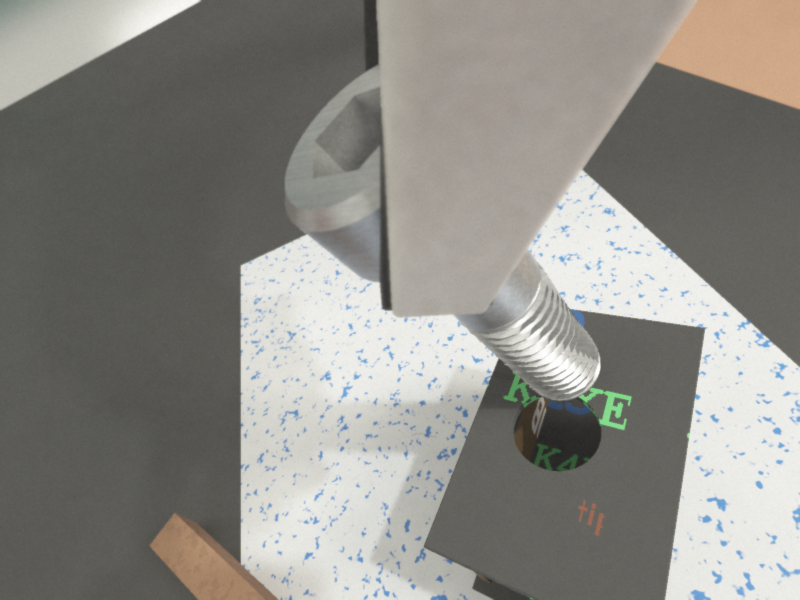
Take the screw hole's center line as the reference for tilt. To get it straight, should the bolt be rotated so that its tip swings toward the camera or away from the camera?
Toward the camera
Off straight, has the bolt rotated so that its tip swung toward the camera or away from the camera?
Away from the camera
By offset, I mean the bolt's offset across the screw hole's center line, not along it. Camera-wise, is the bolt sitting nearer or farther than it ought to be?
farther
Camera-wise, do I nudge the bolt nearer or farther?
nearer
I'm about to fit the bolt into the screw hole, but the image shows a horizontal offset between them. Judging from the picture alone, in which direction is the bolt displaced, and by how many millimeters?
Right, 5.1 mm.
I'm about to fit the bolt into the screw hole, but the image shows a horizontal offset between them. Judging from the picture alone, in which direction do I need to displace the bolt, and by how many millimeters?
Left, 5.1 mm.
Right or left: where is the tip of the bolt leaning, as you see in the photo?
right
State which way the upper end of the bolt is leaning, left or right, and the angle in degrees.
Left, 14.2 degrees
